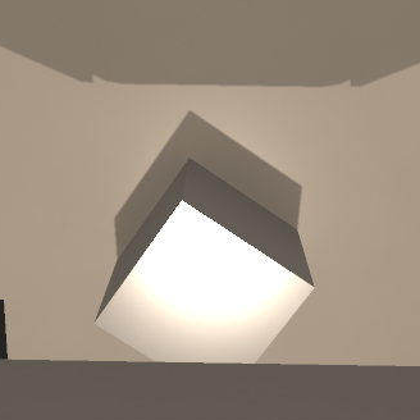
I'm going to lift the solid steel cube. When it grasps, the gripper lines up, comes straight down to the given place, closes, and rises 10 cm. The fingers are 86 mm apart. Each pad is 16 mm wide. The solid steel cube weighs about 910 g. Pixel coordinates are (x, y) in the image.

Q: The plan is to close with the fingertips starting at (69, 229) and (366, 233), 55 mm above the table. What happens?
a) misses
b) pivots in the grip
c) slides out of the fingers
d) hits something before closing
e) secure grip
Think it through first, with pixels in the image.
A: Way in: clear.
Between the pads: nothing. They close 6 mm short of it.
Answer: a
